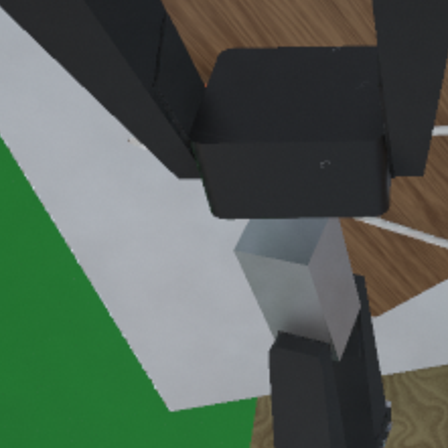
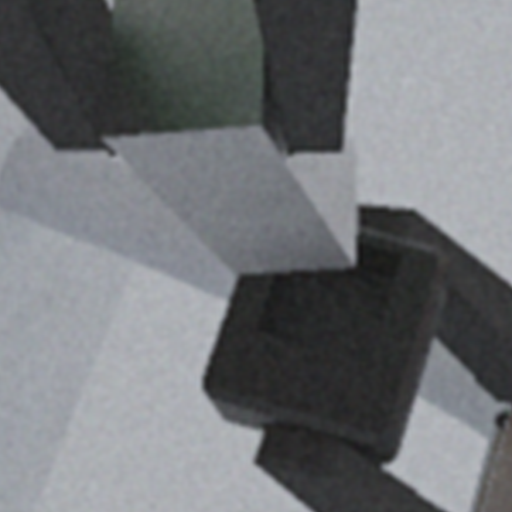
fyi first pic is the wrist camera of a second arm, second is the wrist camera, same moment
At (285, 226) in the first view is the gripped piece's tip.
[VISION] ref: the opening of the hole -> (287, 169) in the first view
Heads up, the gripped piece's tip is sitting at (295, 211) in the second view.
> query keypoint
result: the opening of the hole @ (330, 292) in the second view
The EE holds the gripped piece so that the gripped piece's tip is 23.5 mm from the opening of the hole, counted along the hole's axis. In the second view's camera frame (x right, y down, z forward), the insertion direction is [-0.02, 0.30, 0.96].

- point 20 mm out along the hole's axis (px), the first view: (299, 231)
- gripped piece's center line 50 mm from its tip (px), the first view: (318, 323)
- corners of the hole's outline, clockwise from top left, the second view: (292, 223), (403, 254), (369, 362), (255, 330)
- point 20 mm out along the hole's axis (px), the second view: (322, 254)
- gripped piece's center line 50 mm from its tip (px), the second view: (190, 66)
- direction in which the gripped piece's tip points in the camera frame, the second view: [0.16, 0.30, 0.94]
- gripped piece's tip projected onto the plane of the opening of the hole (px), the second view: (307, 259)
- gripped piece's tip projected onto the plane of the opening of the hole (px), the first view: (270, 153)

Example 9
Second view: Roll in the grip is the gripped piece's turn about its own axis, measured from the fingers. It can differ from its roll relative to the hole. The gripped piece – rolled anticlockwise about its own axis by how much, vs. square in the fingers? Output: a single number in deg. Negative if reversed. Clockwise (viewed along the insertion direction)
0

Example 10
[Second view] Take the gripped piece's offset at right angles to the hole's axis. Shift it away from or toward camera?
Toward

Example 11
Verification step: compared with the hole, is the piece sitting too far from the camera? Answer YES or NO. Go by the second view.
YES

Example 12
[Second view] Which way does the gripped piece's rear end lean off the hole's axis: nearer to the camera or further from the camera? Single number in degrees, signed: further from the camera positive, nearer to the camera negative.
3

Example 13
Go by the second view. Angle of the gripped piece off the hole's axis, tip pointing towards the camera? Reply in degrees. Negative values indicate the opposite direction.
3

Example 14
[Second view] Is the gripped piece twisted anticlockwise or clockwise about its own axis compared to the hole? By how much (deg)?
anticlockwise, 16°

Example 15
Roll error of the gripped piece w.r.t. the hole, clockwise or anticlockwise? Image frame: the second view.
anticlockwise

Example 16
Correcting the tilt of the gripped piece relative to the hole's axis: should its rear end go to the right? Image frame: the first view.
no

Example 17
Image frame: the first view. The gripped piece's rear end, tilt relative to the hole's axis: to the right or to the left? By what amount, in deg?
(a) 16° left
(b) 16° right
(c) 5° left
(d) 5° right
d
